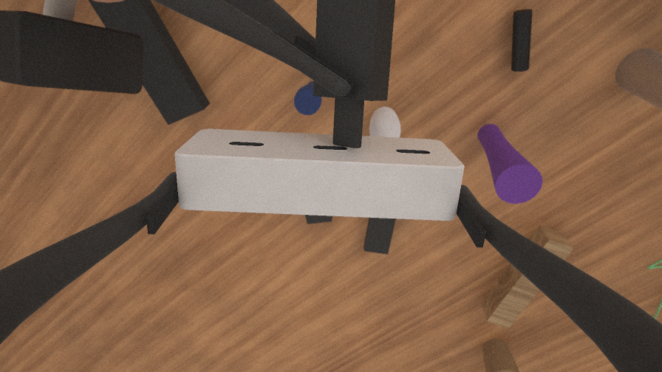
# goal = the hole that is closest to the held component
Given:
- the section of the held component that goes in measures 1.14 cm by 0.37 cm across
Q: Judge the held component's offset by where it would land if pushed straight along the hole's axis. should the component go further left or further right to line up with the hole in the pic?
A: further left
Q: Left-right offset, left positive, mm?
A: -6 mm
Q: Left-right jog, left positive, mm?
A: 6 mm
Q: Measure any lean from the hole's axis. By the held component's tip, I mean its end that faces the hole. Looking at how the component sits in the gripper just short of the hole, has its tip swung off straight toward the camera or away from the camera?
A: Its tip has swung 7° toward the camera.
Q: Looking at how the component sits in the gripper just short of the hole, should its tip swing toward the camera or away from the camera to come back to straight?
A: Its tip should swing 7° away from the camera.
